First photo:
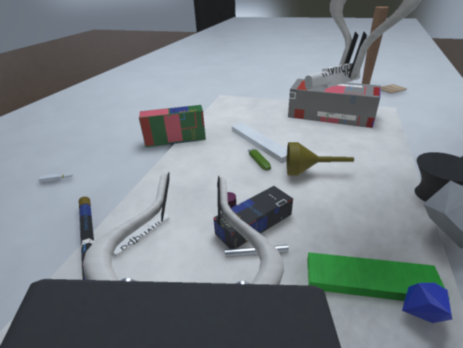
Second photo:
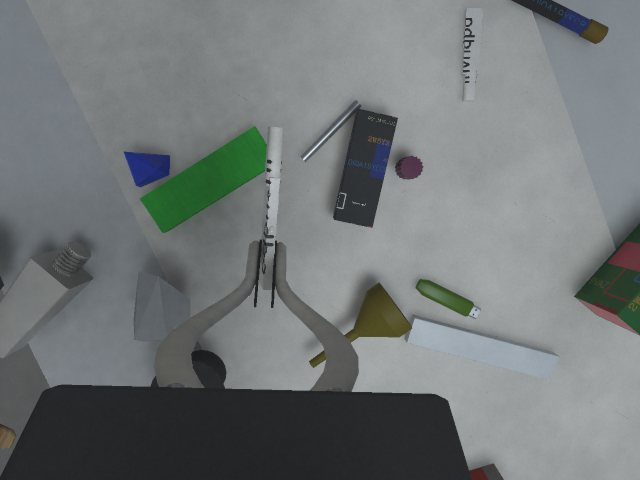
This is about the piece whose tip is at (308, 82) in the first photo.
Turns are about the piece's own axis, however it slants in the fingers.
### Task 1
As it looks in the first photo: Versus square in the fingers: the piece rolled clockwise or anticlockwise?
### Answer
Anticlockwise

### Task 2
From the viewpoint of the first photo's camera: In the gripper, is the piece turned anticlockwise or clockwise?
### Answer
Anticlockwise

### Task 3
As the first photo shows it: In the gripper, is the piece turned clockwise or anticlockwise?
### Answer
Anticlockwise

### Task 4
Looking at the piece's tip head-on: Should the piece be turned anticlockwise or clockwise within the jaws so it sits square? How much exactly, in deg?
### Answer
10 deg clockwise
